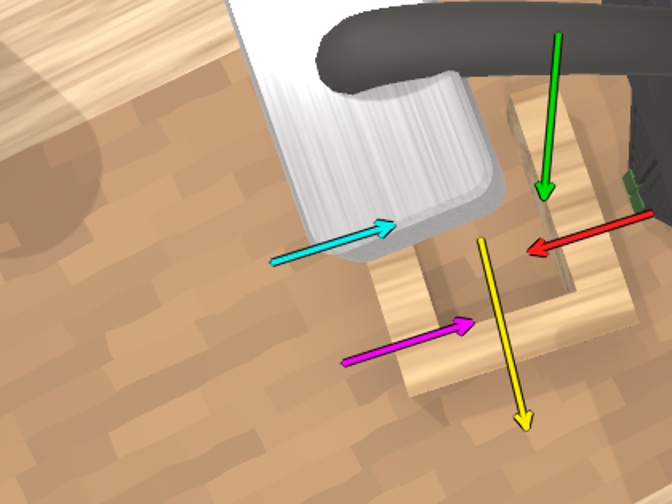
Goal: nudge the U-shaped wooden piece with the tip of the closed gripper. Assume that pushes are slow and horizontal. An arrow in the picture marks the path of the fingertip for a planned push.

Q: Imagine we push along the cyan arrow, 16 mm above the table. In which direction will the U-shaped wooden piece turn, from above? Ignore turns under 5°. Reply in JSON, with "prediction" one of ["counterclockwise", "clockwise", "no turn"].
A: {"prediction": "clockwise"}
